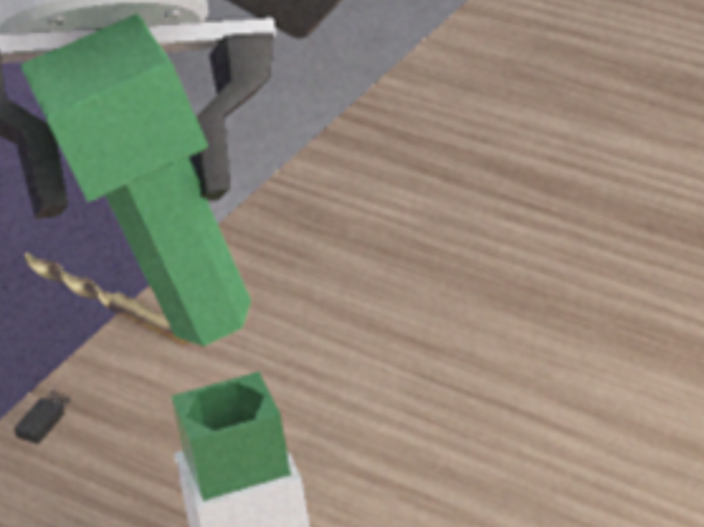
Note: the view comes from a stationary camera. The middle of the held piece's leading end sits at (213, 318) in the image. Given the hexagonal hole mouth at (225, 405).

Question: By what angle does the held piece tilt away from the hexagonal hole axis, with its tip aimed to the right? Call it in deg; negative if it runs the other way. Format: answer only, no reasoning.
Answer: 11

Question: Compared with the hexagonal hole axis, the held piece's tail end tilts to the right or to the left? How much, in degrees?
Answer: 11° left

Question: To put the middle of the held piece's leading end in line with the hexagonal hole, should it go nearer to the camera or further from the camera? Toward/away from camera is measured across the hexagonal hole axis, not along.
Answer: Further

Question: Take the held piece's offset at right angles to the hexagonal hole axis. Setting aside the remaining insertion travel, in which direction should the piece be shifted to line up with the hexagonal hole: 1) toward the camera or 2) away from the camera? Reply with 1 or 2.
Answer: 2

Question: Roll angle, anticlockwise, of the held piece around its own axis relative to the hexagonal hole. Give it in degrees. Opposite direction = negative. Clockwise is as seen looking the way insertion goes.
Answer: 2

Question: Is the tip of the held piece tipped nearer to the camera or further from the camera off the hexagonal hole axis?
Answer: Further

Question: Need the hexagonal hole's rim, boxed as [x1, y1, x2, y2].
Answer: [187, 381, 263, 429]

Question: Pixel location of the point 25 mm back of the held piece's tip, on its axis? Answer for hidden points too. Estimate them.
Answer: (185, 258)

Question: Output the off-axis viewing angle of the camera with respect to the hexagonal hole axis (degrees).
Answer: 53

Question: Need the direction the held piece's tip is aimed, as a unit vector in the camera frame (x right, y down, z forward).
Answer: [0.23, 0.73, 0.64]

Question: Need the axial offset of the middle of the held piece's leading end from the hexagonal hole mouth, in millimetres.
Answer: 43

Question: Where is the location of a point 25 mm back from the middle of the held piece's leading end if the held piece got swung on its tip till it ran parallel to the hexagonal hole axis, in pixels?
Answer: (200, 253)

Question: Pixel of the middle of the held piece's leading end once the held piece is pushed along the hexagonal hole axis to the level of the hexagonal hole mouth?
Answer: (233, 422)
